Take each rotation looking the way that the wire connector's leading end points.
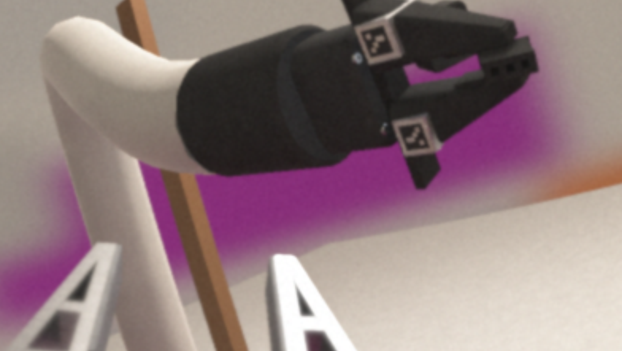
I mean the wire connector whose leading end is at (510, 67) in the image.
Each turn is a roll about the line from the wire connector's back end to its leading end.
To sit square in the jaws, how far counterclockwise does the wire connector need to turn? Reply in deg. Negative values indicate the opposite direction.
-6
